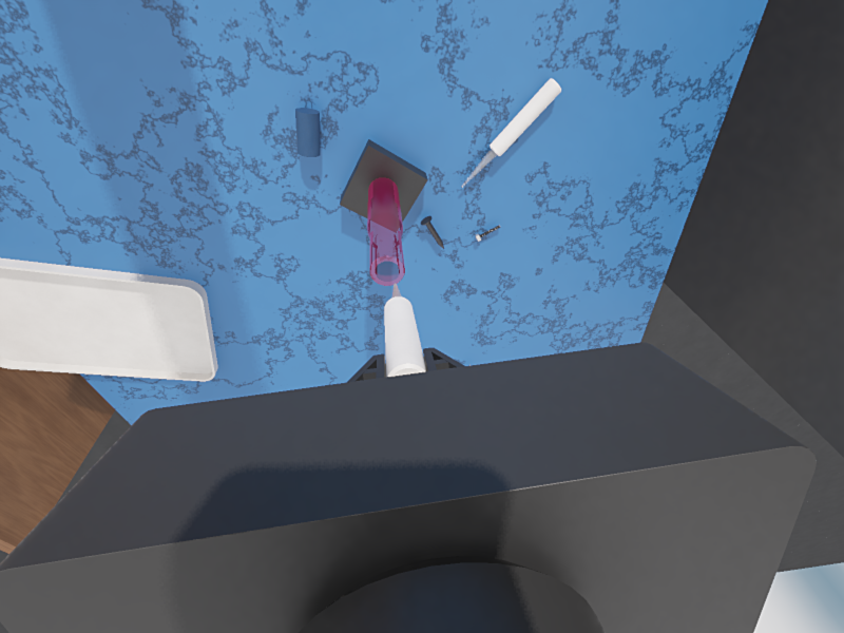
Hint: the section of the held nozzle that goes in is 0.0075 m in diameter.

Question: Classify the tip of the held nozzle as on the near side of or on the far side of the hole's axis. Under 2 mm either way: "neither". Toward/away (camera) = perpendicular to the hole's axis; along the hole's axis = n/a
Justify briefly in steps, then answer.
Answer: Tip at [395, 284], hole at [387, 271]
Gap along the axis ≈ 20.1 mm
Pushed straight in, it lands at [393, 265]
Its miss has a component of 5.6 px to the near side
Scale that way ≈ 1.4 px/mm
Offset = 5.6 / 1.4 = 4.0 mm
Answer: Near side

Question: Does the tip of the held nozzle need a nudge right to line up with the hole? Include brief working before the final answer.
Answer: Tip at [395, 284], hole at [387, 271]
Gap along the axis ≈ 20.1 mm
Pushed straight in, it lands at [393, 265]
Its miss has a component of 6.6 px right
Scale that way ≈ 1.65 px/mm
Offset = 6.6 / 1.65 = 4.0 mm
Answer: No

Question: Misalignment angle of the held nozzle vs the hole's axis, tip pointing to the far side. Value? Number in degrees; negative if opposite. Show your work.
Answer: If it were straight, the held nozzle would be seen about 35° from end-on
It's seen about 17° from end-on
Its tail end leans 35 - 17 = 18° to the near side, so its tip points to the far side
Answer: 18

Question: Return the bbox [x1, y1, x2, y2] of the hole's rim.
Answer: [375, 261, 399, 281]

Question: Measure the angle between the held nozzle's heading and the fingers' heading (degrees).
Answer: 0

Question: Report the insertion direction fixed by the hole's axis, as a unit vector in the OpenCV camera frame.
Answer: [-0.10, -0.63, 0.77]

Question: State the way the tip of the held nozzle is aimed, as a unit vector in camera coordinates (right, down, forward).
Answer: [-0.10, -0.37, 0.92]

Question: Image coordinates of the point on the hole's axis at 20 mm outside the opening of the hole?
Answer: [388, 290]

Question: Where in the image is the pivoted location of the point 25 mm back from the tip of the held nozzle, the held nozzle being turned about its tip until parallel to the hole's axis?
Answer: [397, 312]

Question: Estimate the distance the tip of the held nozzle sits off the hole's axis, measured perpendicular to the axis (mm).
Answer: 5.7
